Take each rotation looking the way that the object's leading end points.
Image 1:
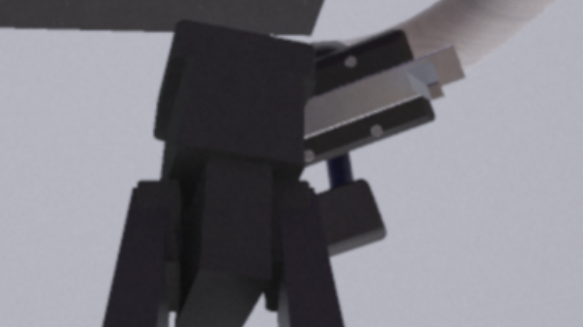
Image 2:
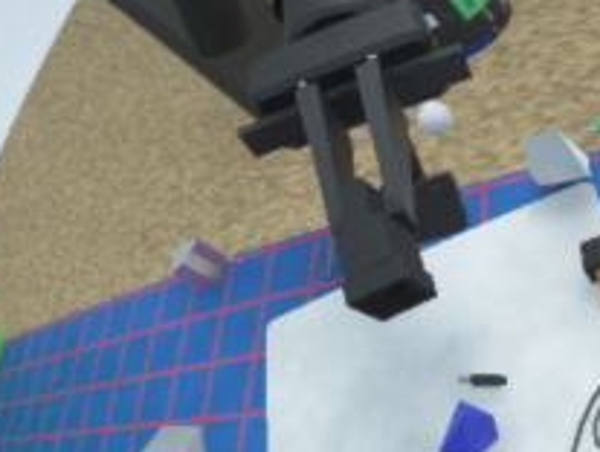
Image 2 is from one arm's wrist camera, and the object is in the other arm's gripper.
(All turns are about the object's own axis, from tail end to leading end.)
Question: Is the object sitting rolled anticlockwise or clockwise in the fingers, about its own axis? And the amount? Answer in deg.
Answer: Clockwise, 12°
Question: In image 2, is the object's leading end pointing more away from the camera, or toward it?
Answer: Toward
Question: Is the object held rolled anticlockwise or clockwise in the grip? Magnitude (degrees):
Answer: Clockwise, 12°
